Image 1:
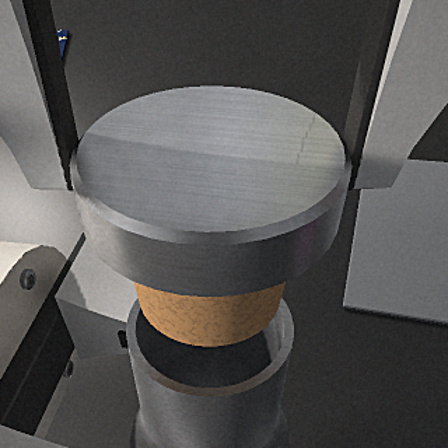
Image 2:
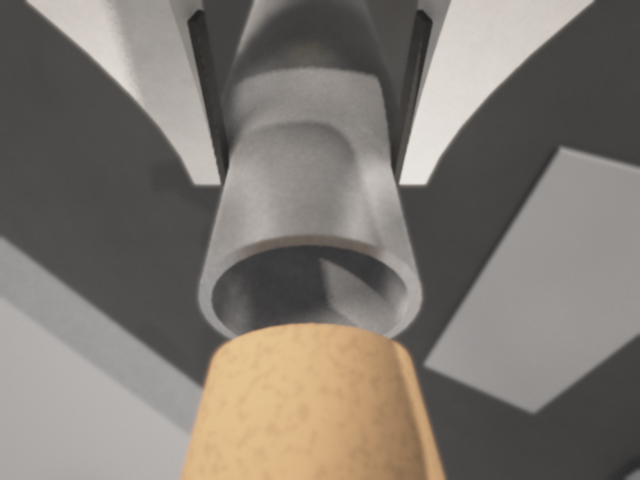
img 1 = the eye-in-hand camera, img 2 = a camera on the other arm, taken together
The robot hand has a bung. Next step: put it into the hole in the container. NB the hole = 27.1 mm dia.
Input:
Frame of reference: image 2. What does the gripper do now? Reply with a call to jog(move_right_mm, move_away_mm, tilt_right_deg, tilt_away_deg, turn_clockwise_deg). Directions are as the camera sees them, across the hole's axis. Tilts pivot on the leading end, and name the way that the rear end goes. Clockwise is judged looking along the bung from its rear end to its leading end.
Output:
jog(-0.2, 0.0, 0, 0, 0)
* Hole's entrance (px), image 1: x=209, y=323
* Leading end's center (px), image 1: x=209, y=289
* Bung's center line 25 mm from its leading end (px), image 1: x=209, y=161
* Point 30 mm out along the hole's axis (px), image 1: x=208, y=187
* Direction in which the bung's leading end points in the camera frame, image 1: [0.02, 0.69, 0.72]
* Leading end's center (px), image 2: x=311, y=372
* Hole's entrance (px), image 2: x=310, y=309
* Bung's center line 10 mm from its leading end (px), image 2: x=312, y=467
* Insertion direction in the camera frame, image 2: [0.00, -0.74, 0.67]
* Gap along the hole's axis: 9 mm
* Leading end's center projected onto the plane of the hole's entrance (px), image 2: x=311, y=309
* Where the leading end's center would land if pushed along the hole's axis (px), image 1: x=209, y=323
